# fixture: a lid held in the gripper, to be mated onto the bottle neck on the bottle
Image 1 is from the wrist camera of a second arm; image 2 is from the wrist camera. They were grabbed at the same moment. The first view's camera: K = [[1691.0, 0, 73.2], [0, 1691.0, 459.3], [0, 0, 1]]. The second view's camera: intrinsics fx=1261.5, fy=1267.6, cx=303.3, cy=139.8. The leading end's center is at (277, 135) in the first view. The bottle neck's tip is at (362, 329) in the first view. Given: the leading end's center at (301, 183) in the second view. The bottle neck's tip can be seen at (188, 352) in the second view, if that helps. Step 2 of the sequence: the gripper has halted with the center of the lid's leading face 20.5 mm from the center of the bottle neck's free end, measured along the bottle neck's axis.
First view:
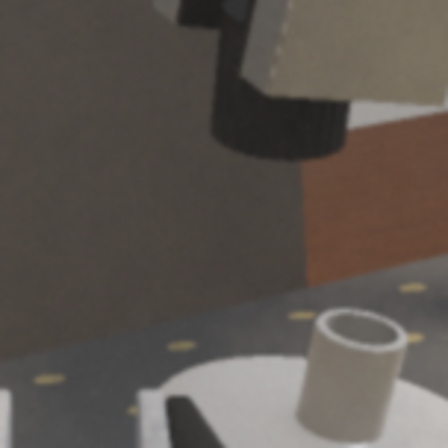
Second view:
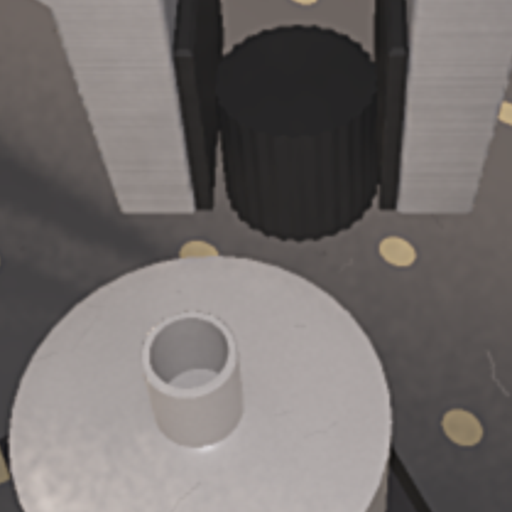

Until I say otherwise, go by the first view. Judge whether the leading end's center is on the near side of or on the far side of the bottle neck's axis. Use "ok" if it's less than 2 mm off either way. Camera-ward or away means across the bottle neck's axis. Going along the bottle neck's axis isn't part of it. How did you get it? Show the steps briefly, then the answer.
The first view: leading end at (277, 135), bottle neck at (362, 329)
The second view: leading end at (301, 183), bottle neck at (188, 352)
Let g be the gap along the axis, d the offset away from the first view's camera, and s the offset to the right in the first view
s ≈ -15.6 mm
In the first view it looks 21.4 mm out along the axis: 0.92 g + 0.39 d + 0.02 s = 21.4
In the second view it looks 15.9 mm out along the axis: 0.5 g - 0.6 d - 0.62 s = 15.9
Solving: g = 20.7 mm, d = 6.9 mm
Final answer: far side
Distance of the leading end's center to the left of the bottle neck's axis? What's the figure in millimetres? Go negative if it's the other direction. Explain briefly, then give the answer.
Leading end at (277, 135), bottle neck at (362, 329)
Gap along the axis ≈ 20.5 mm
Pushed straight on, it lands at (247, 284)
Its miss has a component of 121.2 px left
Scale that way ≈ 7.75 px/mm
Offset = 121.2 / 7.75 = 15.6 mm
Final answer: 15.6
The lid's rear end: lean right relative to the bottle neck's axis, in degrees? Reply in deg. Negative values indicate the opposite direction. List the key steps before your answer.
Leading end at (277, 135)
10 mm back along its center line: (286, 58)
If it were straight, that would be at (293, 58)
The difference has a component of 5.9 px left
At about 8.13 px/mm, that's 5.9 / 8.13 = 0.7 mm
Its rear end leans asin(0.7 / 10) = 4° that way, so its leading end points right
Final answer: -4
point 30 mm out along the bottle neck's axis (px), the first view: (416, 101)
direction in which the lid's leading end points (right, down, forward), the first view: [-0.05, 0.85, 0.53]
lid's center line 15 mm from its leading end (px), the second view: (296, 85)
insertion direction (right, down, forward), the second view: [0.02, 0.63, 0.78]
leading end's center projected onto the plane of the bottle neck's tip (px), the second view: (305, 282)
